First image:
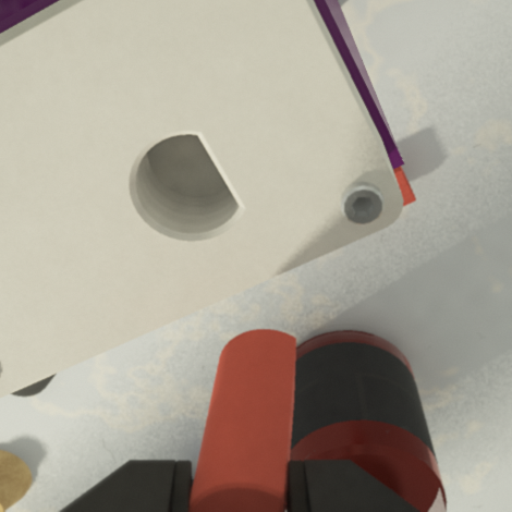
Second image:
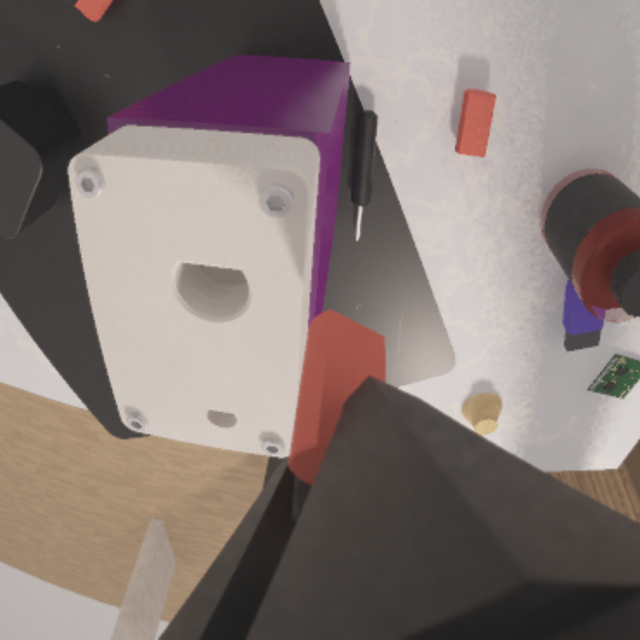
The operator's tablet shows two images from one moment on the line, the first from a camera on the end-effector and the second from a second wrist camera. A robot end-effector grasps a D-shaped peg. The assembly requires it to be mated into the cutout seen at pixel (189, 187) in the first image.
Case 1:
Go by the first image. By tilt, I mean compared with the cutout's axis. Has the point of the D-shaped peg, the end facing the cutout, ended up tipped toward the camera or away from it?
Toward the camera
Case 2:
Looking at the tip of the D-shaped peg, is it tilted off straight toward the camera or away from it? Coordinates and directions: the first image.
Toward
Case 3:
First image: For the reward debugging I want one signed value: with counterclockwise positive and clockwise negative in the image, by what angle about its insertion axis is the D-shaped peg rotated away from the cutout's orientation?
-28°
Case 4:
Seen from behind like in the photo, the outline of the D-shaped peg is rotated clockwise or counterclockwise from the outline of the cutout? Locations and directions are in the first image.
clockwise
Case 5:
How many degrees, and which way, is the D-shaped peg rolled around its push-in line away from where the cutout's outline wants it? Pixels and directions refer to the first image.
28° clockwise.
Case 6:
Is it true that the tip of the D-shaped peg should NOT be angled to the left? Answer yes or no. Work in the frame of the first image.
no
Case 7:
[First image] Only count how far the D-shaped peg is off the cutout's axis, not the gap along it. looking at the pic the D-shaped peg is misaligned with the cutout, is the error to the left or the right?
to the right
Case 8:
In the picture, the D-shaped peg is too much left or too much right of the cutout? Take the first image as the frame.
Too much right
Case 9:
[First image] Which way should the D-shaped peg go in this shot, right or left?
It should go left.
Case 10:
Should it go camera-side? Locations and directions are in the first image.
Yes.
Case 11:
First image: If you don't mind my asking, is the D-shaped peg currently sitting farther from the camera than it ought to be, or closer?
farther
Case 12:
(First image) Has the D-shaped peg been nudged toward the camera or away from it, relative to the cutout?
Away from it
